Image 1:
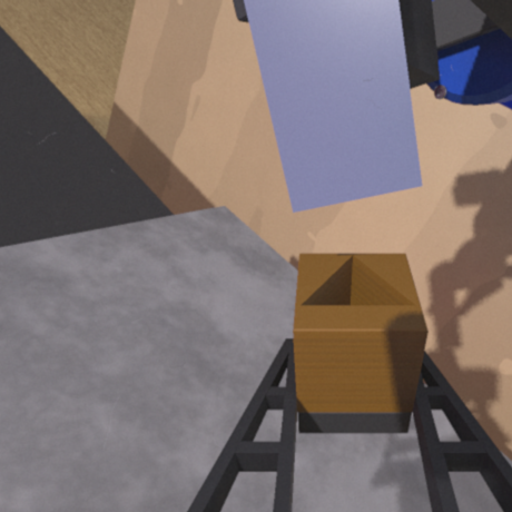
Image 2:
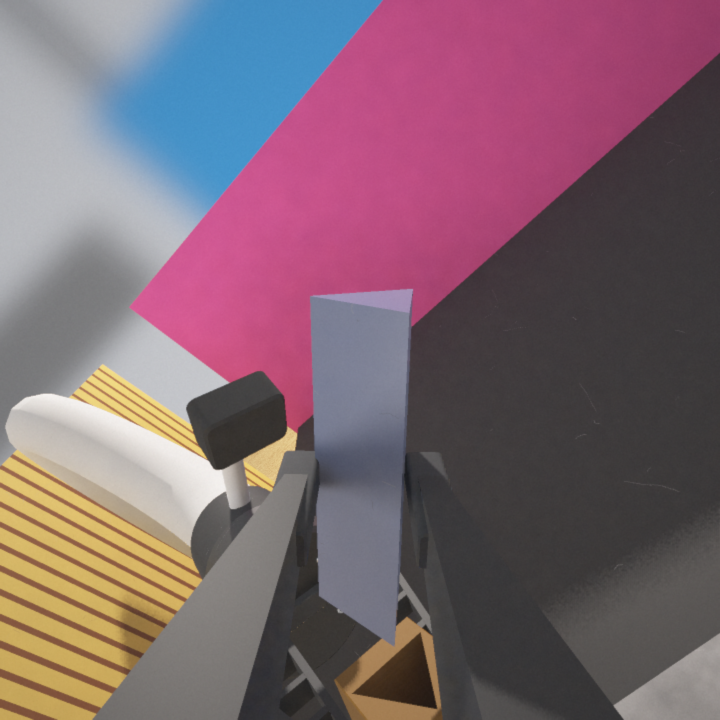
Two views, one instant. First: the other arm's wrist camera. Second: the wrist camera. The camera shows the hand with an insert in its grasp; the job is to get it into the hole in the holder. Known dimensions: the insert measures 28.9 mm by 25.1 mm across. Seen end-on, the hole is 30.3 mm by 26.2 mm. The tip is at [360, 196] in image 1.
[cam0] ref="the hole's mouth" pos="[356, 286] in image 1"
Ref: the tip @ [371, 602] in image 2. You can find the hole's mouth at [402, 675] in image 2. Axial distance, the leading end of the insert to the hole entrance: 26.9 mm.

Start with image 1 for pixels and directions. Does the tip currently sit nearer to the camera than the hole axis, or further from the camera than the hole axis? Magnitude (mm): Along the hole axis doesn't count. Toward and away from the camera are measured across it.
Nearer, 2 mm
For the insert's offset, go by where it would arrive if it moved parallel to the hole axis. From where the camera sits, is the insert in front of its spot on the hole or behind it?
in front
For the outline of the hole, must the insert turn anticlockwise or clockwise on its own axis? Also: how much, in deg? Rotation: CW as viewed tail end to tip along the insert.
Anticlockwise, 11°
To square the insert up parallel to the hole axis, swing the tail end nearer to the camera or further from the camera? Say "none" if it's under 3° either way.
Nearer
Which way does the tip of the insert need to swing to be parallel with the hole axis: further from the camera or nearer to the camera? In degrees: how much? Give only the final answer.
Further, 18°
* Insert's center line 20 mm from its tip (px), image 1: [344, 102]
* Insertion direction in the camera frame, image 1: [0.00, 0.77, 0.64]
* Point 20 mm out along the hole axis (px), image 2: [381, 624]
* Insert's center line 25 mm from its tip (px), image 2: [372, 537]
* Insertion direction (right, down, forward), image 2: [0.35, 0.92, 0.17]
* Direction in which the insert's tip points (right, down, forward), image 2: [-0.01, 0.94, 0.34]
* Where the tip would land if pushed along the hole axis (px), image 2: [399, 671]
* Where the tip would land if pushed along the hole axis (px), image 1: [355, 291]
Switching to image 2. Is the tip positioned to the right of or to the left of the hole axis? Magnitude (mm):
0 mm
